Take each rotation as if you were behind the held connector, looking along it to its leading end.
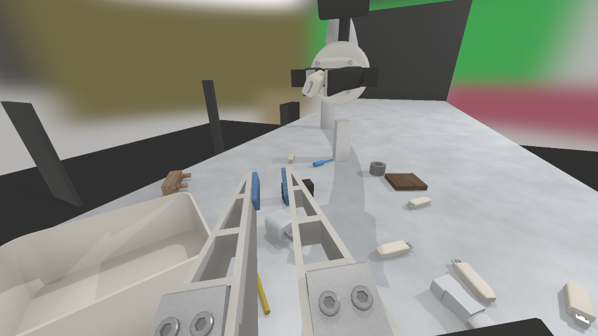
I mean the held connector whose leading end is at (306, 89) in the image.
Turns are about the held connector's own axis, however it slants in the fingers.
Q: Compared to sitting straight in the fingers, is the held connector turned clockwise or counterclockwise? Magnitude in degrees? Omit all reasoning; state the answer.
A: 26° counterclockwise
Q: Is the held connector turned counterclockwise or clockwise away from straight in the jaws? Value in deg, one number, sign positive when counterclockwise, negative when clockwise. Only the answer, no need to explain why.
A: 26
